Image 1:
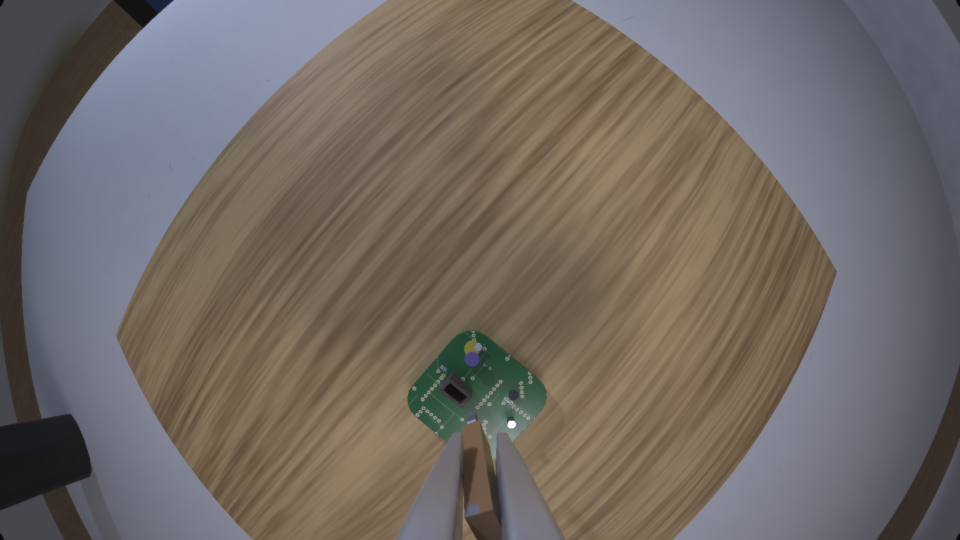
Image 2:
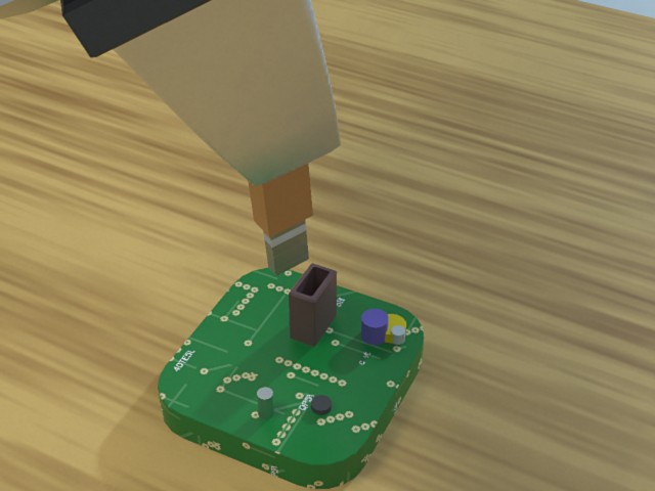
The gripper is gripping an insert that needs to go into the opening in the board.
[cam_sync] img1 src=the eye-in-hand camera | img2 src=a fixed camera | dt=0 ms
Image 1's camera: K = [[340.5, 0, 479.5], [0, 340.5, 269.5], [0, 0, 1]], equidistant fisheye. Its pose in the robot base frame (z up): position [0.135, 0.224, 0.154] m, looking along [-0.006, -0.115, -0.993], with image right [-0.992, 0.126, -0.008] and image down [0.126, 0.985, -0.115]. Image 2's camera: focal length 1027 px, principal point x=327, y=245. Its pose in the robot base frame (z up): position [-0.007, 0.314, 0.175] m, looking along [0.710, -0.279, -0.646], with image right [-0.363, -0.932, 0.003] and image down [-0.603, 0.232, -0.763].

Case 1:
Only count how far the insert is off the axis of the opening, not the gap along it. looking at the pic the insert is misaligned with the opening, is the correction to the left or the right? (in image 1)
to the left
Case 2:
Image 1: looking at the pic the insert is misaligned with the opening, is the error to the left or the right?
to the right
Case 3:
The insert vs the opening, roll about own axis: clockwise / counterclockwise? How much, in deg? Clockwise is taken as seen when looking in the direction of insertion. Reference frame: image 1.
Clockwise, 30°
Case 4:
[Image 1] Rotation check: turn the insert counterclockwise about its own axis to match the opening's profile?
Yes
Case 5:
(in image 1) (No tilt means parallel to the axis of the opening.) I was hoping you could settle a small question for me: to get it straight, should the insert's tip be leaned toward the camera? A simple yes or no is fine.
No
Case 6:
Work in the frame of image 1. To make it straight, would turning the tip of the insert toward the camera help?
No
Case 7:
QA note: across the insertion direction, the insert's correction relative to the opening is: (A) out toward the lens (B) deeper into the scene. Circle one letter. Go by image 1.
A
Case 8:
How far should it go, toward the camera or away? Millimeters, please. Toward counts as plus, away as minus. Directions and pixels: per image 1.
+5.4 mm
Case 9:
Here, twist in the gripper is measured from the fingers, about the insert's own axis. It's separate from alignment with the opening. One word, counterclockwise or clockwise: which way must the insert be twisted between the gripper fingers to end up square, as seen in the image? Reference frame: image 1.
clockwise
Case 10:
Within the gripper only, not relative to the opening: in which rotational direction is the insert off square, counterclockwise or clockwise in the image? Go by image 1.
Counterclockwise
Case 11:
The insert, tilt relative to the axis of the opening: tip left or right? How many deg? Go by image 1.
Left, 4°
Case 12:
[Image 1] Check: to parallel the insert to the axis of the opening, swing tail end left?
Yes
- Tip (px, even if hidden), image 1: x=474, y=420
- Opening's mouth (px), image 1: x=455, y=393
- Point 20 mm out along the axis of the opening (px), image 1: x=450, y=408
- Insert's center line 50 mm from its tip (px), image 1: x=483, y=503
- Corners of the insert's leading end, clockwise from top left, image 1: x=466, y=413, x=474, y=410, x=481, y=428, x=474, y=431
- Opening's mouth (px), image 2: x=313, y=281
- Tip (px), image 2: x=288, y=263
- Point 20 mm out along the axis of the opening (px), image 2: x=312, y=210
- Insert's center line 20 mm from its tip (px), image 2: x=280, y=191
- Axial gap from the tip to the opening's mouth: 13.2 mm
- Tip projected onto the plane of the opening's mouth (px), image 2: x=290, y=310
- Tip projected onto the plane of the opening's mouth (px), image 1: x=475, y=410
